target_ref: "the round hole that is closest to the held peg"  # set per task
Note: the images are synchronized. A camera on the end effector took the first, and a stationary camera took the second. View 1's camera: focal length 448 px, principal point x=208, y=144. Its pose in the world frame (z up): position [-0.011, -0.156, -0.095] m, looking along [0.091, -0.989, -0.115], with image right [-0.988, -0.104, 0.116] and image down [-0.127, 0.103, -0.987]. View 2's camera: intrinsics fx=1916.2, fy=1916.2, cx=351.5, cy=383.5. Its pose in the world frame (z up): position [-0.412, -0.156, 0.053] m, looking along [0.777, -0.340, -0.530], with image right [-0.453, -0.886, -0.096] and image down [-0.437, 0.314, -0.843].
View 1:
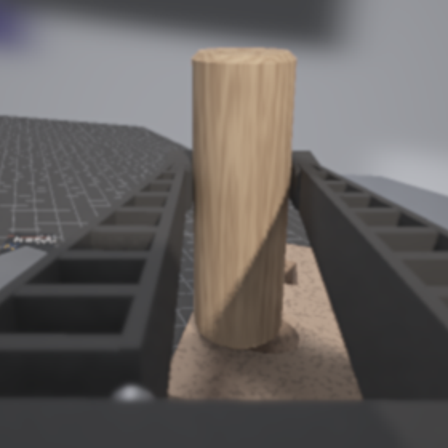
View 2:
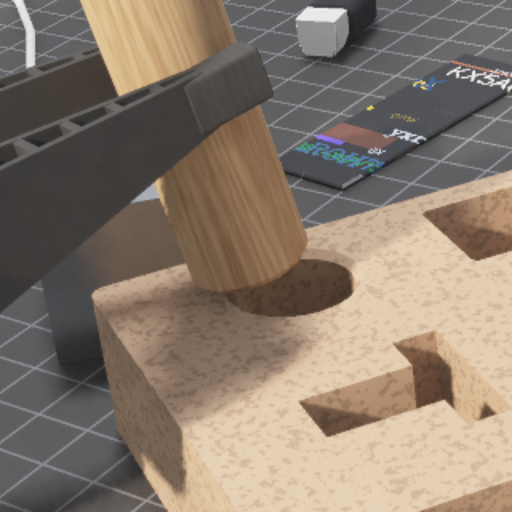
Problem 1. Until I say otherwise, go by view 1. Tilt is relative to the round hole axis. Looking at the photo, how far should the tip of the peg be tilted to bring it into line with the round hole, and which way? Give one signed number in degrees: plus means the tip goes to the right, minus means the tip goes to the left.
-5°
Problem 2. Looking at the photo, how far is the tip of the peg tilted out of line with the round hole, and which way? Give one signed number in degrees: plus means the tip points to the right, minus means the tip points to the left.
5°
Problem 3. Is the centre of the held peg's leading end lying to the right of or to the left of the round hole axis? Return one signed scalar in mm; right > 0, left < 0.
-7
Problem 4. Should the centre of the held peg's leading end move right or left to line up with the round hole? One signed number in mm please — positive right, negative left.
+7
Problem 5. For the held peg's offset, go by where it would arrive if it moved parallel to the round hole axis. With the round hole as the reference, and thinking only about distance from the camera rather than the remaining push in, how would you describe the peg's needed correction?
Further from the camera
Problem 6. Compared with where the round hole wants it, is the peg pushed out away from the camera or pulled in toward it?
Pulled in
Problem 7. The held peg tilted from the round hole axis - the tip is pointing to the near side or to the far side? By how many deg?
Far side, 11 degrees
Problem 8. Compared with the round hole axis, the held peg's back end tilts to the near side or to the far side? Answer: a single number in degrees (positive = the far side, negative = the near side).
-11
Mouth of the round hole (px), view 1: x=258, y=325
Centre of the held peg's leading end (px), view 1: x=237, y=321
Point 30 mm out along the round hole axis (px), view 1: x=268, y=247
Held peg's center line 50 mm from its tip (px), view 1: x=240, y=188
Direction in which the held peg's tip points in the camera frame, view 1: [0.00, 0.96, 0.28]
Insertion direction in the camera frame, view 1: [-0.12, 0.99, 0.11]
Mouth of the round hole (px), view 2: x=293, y=281
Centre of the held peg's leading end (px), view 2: x=252, y=263
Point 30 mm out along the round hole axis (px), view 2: x=279, y=173
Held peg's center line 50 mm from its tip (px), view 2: x=184, y=86
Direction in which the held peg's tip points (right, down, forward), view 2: [0.30, 0.81, 0.51]
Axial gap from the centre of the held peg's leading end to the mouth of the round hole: 4 mm
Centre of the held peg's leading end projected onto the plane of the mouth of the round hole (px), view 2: x=254, y=278
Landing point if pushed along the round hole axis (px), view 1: x=236, y=332
